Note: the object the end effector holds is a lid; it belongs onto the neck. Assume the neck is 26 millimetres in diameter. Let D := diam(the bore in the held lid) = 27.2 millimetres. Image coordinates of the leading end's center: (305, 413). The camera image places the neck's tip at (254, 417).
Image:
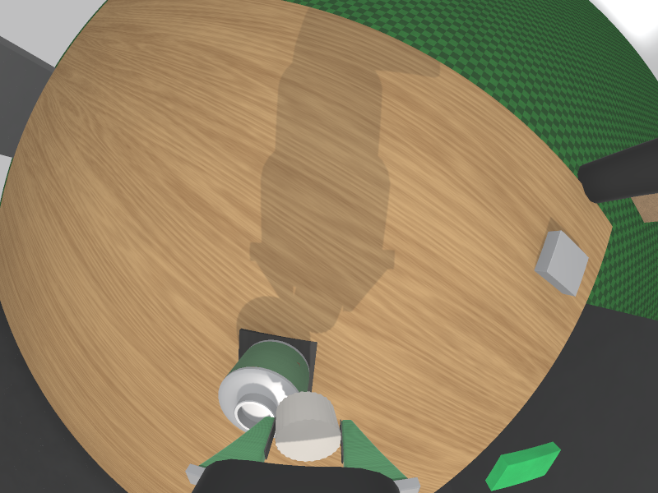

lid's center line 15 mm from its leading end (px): (307, 431)
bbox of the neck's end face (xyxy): [234, 401, 274, 432]
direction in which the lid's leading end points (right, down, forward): [-0.15, -0.06, 0.99]
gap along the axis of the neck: 4 mm
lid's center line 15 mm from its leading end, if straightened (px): (302, 430)
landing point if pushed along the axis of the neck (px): (305, 409)
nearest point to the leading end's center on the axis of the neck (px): (252, 422)
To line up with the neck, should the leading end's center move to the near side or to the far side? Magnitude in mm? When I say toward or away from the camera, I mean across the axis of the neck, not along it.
19 mm to the far side
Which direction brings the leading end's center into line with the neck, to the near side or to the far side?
far side
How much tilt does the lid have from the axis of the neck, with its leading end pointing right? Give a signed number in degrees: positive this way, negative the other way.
-9
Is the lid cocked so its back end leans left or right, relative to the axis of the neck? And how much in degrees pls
9 deg right
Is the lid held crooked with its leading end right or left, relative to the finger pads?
left
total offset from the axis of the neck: 33 mm
